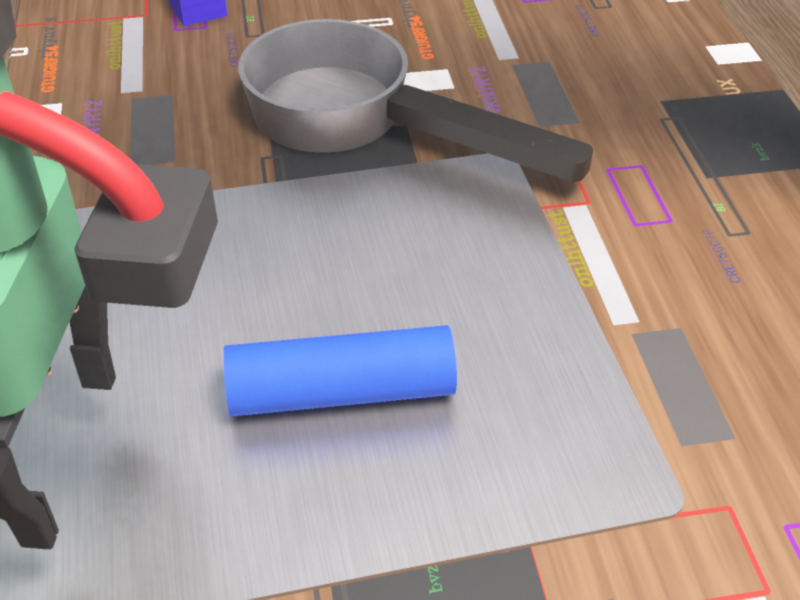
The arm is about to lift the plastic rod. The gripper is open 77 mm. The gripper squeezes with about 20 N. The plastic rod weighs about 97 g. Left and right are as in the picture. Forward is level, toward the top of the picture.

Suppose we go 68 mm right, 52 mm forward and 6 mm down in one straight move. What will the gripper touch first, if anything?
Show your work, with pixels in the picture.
Path of the gripper's tip: (71, 455) to (237, 376)
Height above the table: 30 mm to 24 mm
Nothing is in the way.
Answer: Nothing
